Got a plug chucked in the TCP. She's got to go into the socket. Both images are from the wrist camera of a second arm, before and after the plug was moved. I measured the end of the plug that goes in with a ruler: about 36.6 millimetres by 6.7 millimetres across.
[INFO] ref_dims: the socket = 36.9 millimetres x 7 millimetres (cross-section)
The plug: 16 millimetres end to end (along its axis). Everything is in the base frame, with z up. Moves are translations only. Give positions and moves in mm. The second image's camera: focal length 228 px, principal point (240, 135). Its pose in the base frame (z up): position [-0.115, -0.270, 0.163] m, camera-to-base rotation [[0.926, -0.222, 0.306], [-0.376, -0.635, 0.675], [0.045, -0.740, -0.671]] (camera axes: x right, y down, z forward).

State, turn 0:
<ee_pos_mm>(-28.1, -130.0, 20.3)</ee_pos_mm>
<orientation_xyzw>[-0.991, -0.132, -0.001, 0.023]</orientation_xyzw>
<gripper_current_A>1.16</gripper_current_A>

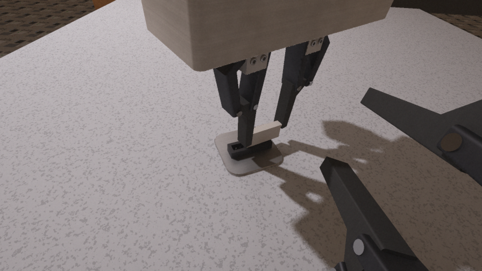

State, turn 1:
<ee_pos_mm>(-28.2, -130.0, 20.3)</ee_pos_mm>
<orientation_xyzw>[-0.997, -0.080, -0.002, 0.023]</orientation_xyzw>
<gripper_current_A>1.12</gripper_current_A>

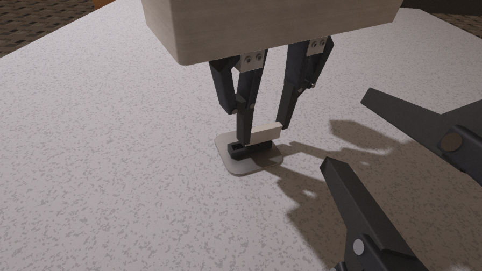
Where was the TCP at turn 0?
(-28.1, -130.0, 20.3)
